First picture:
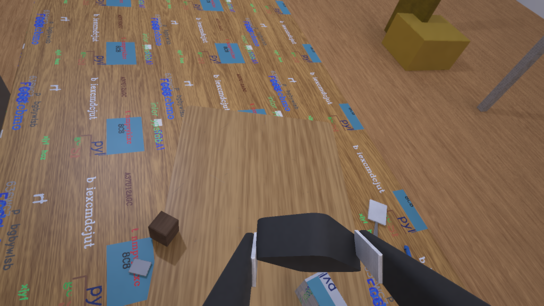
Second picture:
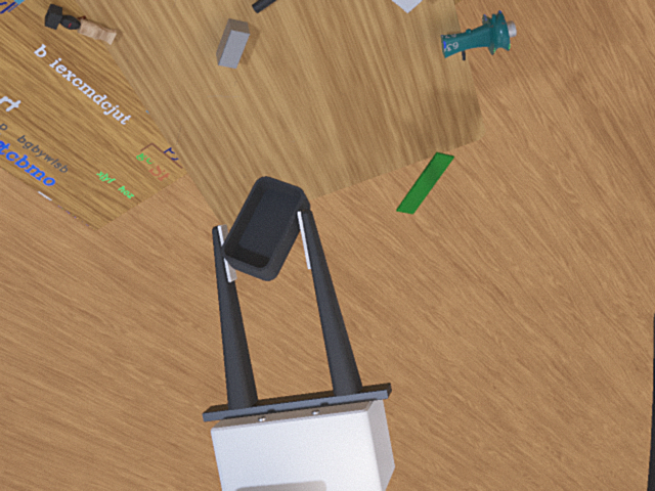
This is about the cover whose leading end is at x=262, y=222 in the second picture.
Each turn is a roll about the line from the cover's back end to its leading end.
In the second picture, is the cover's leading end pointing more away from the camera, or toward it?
toward
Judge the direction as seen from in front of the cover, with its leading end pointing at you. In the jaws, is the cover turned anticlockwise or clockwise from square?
clockwise
